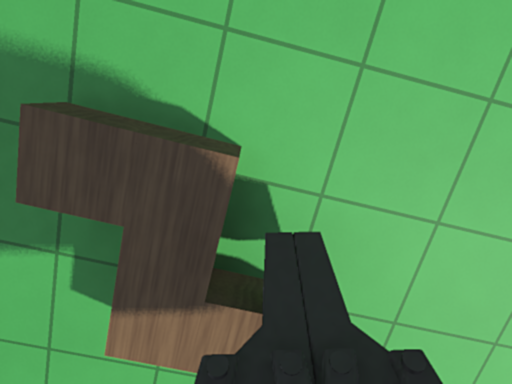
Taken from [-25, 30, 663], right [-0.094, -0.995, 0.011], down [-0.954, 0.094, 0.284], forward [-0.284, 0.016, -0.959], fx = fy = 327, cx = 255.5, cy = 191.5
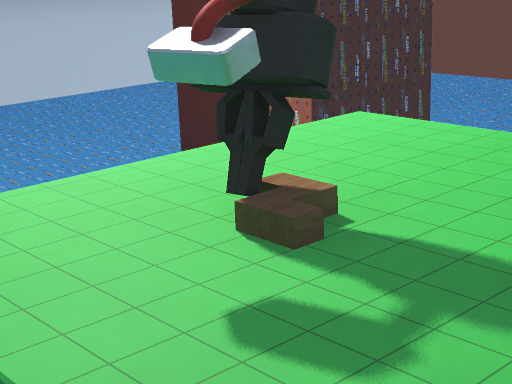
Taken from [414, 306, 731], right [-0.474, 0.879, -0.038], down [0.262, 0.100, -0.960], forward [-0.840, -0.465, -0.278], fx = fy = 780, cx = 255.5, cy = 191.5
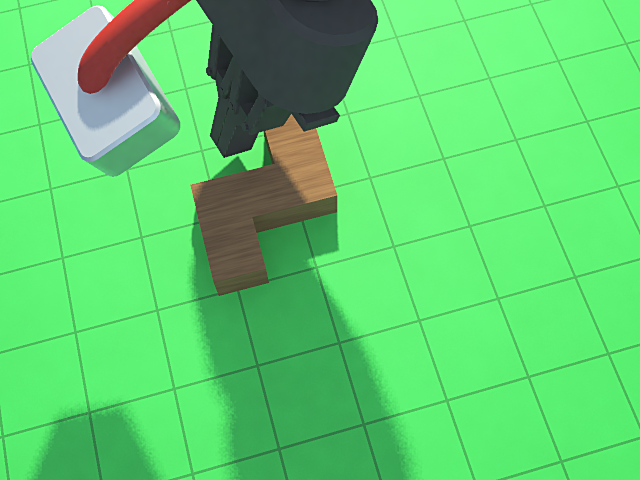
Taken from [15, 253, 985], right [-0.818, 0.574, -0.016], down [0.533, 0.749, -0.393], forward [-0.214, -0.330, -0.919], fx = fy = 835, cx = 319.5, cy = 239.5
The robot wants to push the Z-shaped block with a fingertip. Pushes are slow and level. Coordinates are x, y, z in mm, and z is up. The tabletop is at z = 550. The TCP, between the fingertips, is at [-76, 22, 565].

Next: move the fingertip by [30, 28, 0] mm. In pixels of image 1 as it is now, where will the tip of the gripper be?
[194, 171]

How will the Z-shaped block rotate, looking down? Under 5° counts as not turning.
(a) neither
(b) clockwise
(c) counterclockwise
c

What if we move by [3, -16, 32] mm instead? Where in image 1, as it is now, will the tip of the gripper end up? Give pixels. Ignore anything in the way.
[375, 296]

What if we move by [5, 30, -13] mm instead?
[204, 232]

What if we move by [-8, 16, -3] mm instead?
[247, 272]
